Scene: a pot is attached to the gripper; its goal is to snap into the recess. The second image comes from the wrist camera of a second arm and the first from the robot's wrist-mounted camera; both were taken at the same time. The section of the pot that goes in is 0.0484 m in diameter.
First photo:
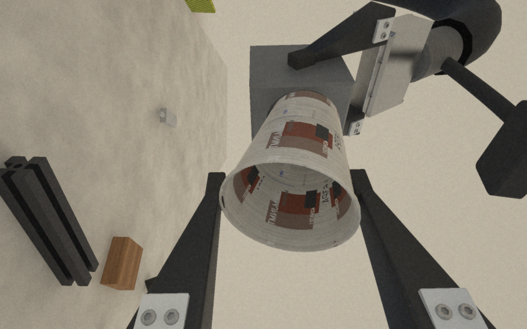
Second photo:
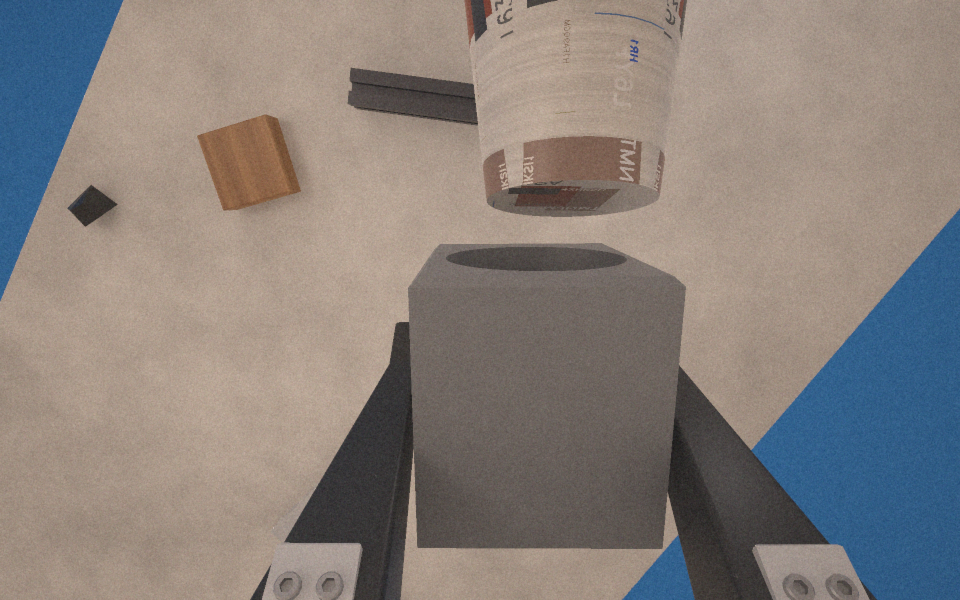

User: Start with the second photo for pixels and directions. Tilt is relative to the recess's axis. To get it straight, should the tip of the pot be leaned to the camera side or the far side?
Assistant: Lean it 13.8° to the far side.

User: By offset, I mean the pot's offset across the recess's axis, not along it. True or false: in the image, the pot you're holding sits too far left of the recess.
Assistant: False

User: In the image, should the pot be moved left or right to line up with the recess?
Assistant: Left
